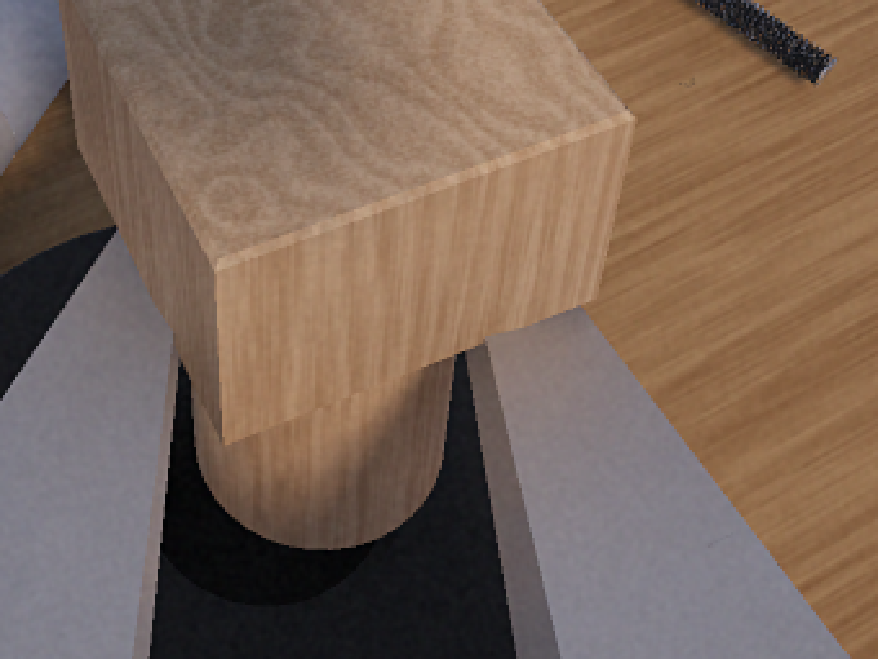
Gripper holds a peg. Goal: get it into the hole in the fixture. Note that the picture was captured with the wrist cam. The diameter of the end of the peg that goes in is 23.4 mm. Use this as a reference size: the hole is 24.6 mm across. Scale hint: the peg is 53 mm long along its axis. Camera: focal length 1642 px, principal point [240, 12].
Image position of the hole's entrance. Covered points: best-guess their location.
[265, 474]
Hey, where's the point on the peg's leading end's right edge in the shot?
[443, 441]
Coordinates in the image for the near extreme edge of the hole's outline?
[255, 599]
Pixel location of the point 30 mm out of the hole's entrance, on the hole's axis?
[271, 328]
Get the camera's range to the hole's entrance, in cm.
16.8 cm
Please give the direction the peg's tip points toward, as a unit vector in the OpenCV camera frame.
[0.02, 0.72, 0.70]
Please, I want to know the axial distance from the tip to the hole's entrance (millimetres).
9.5
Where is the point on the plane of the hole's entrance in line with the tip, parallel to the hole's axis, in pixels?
[315, 475]
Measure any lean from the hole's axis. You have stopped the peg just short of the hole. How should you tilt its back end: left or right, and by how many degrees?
Right, 2°
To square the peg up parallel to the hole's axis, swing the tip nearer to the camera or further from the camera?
Further
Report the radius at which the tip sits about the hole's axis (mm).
4.9
